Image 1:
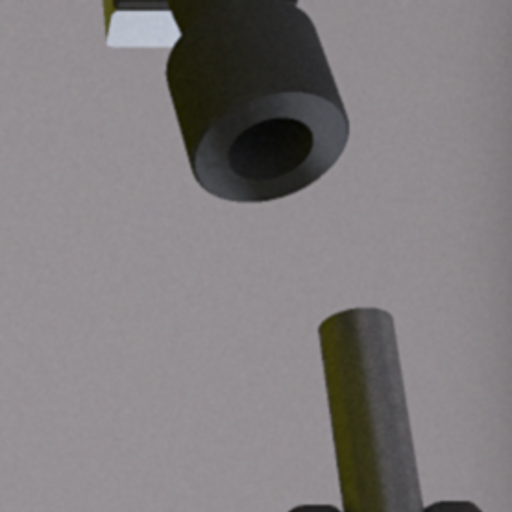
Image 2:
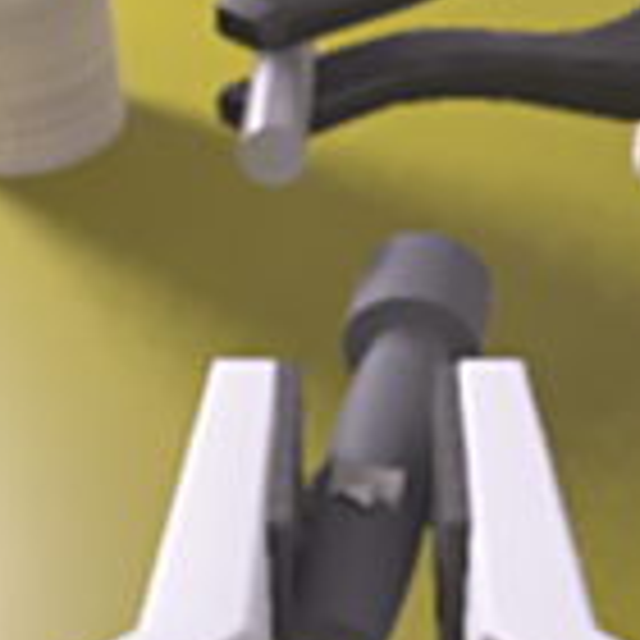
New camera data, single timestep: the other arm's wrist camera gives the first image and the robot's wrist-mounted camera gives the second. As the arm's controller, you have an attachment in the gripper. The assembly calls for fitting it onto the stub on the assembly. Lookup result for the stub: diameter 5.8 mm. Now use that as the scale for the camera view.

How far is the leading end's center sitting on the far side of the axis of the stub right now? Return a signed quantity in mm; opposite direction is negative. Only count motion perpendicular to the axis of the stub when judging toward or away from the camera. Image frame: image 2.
8.6
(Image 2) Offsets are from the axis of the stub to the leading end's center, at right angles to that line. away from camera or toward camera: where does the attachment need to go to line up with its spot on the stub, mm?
toward camera, 8.6 mm
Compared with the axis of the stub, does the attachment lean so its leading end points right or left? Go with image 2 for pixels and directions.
right
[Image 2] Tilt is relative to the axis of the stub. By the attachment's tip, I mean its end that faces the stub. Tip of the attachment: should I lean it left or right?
Left.
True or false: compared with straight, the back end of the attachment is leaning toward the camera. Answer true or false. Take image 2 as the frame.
false
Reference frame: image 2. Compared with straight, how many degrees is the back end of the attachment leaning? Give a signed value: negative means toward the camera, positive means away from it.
+5°
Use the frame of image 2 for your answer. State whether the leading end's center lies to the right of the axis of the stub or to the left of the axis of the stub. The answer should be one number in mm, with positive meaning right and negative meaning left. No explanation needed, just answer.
13.7
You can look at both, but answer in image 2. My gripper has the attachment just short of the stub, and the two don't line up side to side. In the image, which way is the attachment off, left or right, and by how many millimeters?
Right, 13.7 mm
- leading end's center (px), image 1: (270, 149)
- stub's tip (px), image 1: (355, 325)
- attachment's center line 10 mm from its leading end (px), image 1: (240, 55)
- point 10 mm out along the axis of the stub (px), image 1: (339, 216)
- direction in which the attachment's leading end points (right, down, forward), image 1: [0.11, 0.82, -0.56]
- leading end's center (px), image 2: (427, 286)
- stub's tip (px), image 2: (273, 155)
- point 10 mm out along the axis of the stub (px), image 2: (266, 210)
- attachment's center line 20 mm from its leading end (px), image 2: (389, 438)
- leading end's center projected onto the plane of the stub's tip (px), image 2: (425, 245)
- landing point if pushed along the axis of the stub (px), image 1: (281, 232)
